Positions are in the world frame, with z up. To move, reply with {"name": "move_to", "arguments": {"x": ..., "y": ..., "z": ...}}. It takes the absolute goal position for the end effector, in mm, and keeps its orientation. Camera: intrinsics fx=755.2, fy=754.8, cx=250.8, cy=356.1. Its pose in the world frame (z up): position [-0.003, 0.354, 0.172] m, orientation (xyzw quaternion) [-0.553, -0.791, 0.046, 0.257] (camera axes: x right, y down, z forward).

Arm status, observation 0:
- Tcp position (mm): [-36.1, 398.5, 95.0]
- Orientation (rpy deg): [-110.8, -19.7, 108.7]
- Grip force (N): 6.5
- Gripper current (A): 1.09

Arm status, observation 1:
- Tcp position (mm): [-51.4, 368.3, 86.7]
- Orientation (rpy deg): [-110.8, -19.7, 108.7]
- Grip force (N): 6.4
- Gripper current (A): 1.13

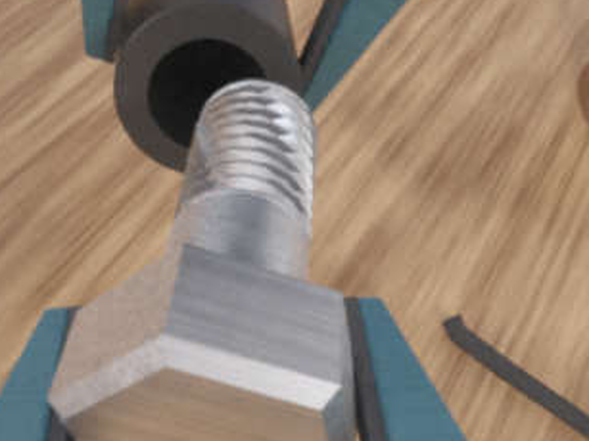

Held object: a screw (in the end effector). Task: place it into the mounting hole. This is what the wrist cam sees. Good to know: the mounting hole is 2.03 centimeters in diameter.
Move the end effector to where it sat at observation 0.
{"name": "move_to", "arguments": {"x": -36.1, "y": 398.5, "z": 95.0}}
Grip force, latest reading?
6.4 N
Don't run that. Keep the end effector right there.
{"name": "move_to", "arguments": {"x": -51.4, "y": 368.3, "z": 86.7}}
